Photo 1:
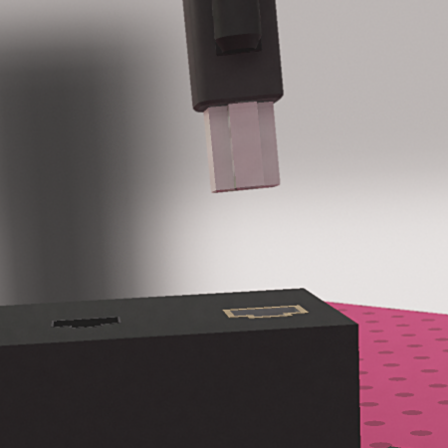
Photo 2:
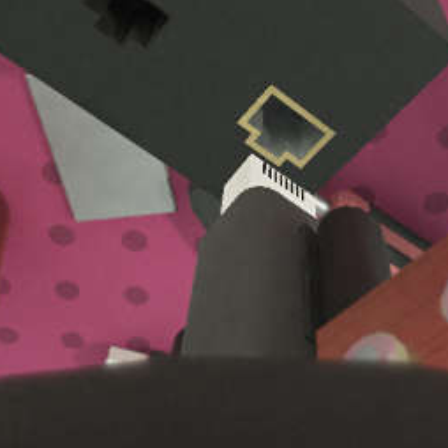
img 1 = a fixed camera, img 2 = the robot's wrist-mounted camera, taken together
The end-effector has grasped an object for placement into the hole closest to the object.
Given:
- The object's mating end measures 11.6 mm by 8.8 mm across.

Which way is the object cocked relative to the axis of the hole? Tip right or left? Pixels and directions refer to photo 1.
right
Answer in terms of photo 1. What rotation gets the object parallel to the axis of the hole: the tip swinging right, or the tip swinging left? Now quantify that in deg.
3.2° left
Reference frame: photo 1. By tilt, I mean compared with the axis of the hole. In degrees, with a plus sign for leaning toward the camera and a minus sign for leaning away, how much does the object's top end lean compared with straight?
-5.0°
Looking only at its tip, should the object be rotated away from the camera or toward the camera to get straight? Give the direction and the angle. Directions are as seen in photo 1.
Away from the camera, 5.0°
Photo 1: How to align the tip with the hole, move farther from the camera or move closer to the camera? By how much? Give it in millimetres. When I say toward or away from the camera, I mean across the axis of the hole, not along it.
0.3 mm farther
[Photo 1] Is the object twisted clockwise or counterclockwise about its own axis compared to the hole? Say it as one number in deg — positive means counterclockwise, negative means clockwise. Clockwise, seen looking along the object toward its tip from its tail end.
1.5
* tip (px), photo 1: (245, 189)
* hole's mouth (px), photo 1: (264, 311)
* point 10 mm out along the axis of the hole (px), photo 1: (263, 257)
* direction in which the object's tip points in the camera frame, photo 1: [0.10, 0.99, 0.10]
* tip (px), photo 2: (269, 190)
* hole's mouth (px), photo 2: (286, 127)
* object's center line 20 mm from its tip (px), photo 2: (268, 266)
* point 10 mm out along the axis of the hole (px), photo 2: (285, 158)
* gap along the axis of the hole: 22.4 mm
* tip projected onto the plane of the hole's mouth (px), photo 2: (274, 118)
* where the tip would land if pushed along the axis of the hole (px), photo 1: (249, 312)
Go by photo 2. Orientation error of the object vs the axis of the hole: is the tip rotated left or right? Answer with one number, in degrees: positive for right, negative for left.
-1.3
